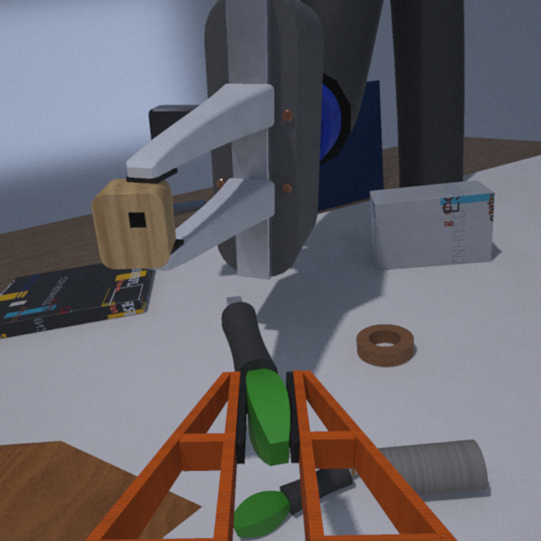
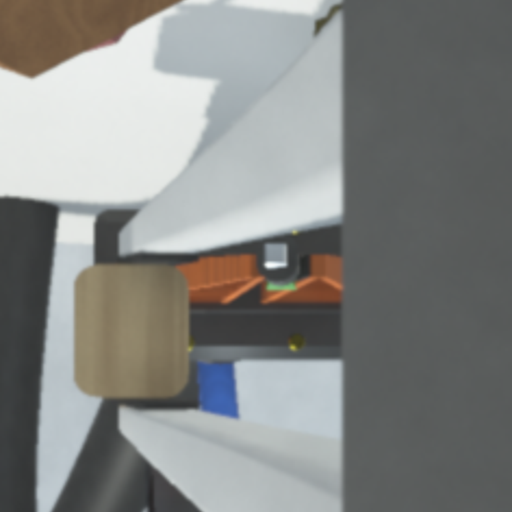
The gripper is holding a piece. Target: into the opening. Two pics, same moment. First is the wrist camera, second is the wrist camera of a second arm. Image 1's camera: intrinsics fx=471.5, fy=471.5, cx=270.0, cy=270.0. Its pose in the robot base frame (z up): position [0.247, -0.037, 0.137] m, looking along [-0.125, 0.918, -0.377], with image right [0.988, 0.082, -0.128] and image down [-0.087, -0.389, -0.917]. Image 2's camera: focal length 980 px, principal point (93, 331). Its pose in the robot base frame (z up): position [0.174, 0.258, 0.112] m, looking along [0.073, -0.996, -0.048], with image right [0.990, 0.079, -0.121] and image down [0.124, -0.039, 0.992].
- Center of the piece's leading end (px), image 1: (233, 302)
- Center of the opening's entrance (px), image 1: (137, 220)
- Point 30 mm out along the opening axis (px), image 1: (109, 266)
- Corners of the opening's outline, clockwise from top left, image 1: (128, 212), (144, 212), (146, 227), (130, 227)
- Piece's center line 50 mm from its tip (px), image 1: (277, 446)
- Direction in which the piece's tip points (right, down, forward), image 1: [-0.21, -0.42, 0.88]
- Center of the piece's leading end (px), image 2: (275, 253)
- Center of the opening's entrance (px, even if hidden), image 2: (144, 350)
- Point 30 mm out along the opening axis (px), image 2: (146, 347)
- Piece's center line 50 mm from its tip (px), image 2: (282, 268)
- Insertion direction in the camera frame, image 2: [-0.06, 0.00, -1.00]
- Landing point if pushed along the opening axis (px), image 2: (285, 247)
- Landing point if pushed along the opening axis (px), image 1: (234, 278)
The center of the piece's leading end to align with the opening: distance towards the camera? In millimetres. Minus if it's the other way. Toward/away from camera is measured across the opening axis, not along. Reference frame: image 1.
10.0
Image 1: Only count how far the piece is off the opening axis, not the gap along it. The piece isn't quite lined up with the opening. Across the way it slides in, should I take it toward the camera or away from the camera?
toward
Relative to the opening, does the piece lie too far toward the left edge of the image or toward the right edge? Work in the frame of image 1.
It lies too far toward the right edge.
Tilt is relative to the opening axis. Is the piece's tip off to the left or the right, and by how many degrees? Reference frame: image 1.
The left, 9°
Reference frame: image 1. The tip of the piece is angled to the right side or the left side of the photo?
It is angled to the left side.
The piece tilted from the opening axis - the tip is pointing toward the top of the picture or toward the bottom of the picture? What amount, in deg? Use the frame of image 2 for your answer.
0 deg
